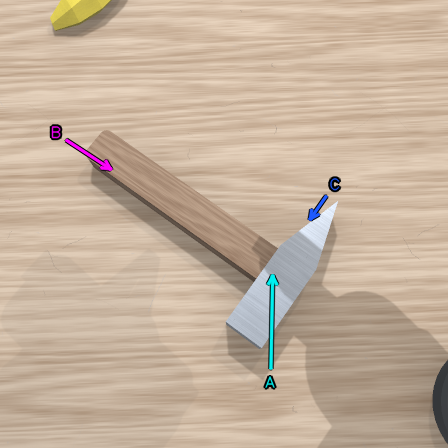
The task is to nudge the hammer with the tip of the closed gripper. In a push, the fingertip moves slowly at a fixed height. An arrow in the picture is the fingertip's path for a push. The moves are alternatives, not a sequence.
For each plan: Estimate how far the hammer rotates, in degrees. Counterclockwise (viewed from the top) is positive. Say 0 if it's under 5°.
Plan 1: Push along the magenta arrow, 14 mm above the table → 0
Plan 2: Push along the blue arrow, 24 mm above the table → 0
